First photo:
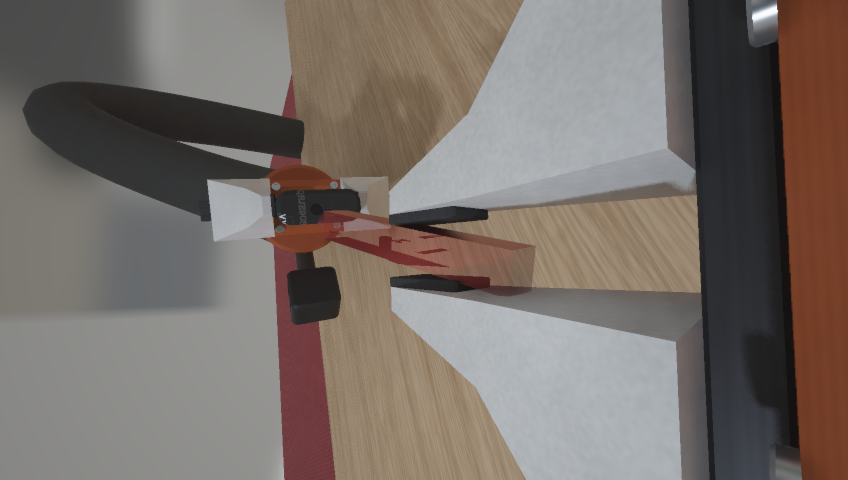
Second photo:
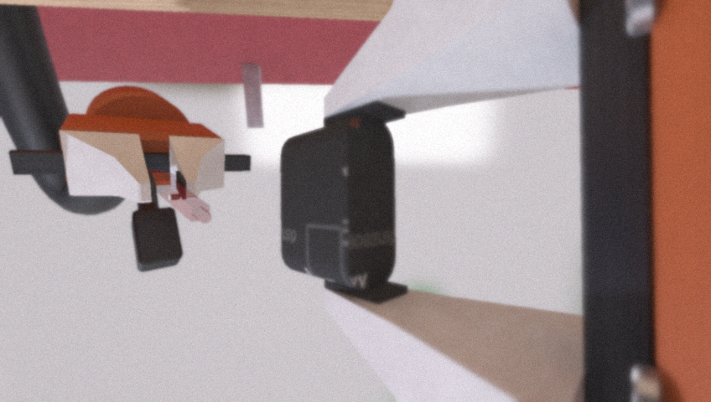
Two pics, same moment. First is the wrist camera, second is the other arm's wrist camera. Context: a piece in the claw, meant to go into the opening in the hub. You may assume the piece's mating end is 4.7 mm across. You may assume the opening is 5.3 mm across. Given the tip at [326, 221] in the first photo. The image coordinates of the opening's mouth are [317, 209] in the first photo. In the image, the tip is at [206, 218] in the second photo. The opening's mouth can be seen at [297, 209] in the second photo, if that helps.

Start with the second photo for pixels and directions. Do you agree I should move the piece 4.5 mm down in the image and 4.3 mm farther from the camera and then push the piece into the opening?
Not yet. That move goes the wrong way. Tilt the piece's rear end 19 degrees down in the image and 10 degrees farther from the camera, pivoting on its tip. Shift the piece 4.5 mm up in the image and 4.3 mm farther from the camera. Then guide it straight in.
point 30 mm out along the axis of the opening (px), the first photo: [325, 207]
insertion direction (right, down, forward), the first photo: [-0.39, -0.06, 0.92]
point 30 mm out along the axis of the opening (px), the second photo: [249, 208]
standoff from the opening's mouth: 59.9 mm
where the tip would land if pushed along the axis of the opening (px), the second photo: [282, 225]
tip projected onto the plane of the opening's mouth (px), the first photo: [308, 220]

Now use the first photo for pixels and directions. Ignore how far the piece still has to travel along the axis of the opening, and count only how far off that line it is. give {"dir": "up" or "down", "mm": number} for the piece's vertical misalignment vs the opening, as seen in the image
{"dir": "down", "mm": 4.9}

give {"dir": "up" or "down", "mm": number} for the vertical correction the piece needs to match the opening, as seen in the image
{"dir": "up", "mm": 4.9}
